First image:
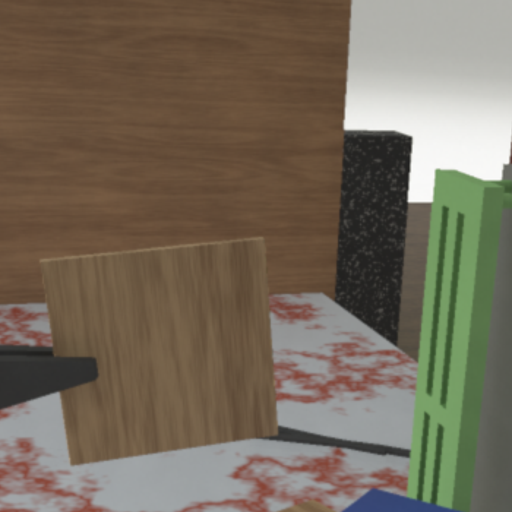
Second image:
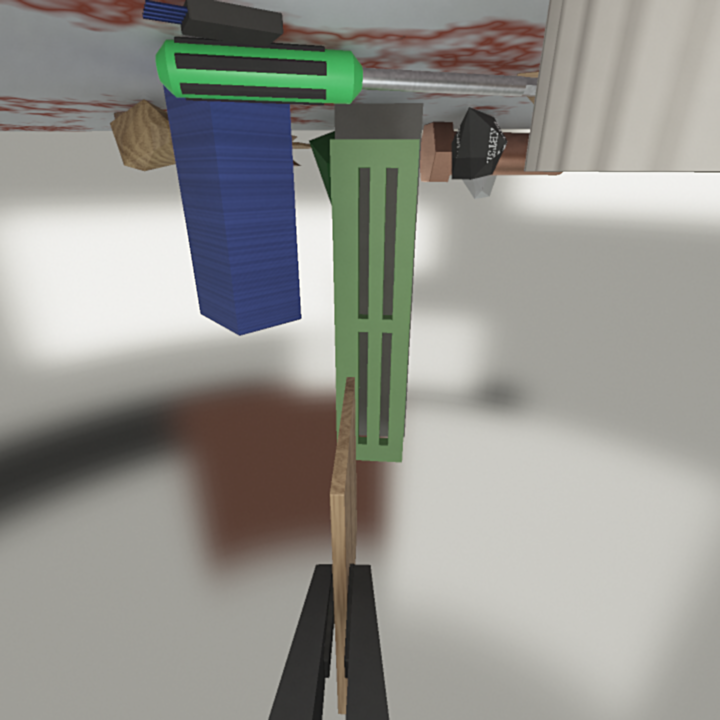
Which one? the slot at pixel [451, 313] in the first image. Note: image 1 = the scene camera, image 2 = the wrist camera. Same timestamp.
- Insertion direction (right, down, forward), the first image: [0.93, -0.07, 0.36]

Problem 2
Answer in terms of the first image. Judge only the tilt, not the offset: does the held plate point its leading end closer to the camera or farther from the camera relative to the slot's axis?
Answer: Closer

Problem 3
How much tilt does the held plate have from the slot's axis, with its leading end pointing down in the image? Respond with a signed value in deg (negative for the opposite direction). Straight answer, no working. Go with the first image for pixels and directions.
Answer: -5

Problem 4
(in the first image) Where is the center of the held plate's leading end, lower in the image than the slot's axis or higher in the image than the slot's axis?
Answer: Lower

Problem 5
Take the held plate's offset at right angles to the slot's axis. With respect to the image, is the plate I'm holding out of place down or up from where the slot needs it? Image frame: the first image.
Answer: down
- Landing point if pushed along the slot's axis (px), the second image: [365, 380]
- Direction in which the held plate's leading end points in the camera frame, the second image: [0.02, -0.31, 0.95]
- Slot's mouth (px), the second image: [362, 391]
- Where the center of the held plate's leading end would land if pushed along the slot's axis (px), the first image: [448, 330]
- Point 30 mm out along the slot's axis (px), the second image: [357, 422]
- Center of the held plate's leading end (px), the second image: [352, 456]
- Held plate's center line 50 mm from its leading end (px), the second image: [345, 554]
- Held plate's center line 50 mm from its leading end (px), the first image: [117, 358]

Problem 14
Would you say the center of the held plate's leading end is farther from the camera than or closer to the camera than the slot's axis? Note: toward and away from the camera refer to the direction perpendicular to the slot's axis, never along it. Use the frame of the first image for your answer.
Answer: Farther
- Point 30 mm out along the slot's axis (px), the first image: [371, 316]
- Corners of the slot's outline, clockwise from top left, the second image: [358, 331], [368, 332], [366, 444], [357, 444]
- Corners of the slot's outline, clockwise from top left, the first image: [457, 211], [464, 214], [445, 409], [439, 404]

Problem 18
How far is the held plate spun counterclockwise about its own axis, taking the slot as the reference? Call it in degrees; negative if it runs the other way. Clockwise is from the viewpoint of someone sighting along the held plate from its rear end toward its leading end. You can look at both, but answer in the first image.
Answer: 1
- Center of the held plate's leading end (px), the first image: [270, 338]
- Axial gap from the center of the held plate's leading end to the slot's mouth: 64.6 mm
